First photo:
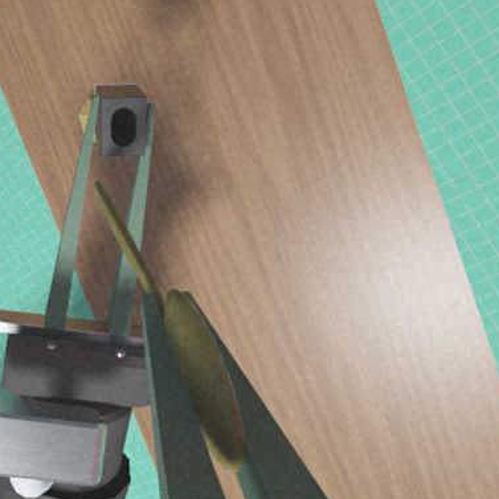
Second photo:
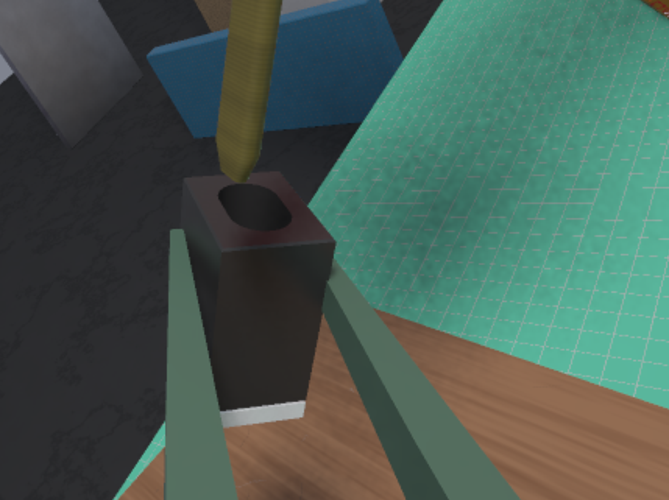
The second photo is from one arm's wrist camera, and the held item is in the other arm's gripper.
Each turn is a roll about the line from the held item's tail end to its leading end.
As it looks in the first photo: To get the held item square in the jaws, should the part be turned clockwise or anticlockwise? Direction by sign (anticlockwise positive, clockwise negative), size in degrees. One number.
-10
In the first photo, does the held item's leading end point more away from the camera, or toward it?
Away
